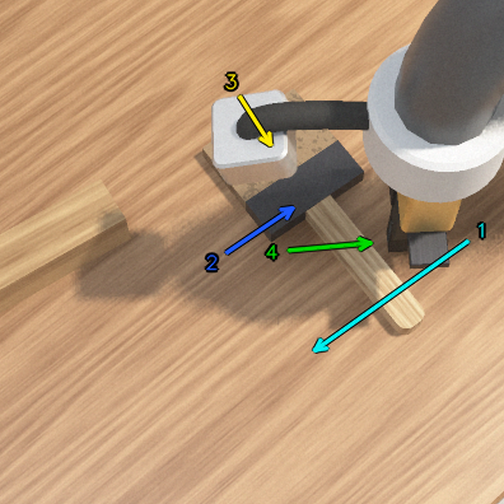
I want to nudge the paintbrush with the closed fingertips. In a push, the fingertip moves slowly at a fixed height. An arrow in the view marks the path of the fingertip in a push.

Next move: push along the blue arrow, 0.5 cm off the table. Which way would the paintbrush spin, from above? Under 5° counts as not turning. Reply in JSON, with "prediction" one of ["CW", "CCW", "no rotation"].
{"prediction": "no rotation"}
